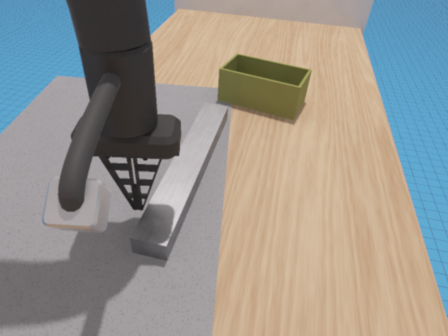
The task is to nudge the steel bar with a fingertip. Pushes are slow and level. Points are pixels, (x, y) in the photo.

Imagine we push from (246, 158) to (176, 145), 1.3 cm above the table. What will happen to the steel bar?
It slides, and turns counterclockwise by about 20° (seen from above).
